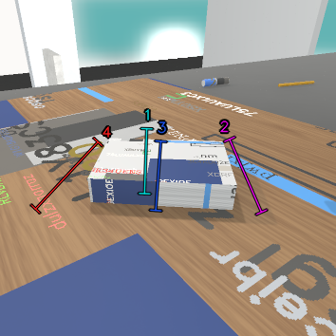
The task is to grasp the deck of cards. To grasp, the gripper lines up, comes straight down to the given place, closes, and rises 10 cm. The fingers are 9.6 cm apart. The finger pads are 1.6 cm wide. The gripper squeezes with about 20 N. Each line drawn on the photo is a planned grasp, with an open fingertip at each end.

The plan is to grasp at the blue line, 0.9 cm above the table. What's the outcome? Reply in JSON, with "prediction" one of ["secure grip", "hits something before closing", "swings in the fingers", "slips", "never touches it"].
{"prediction": "secure grip"}
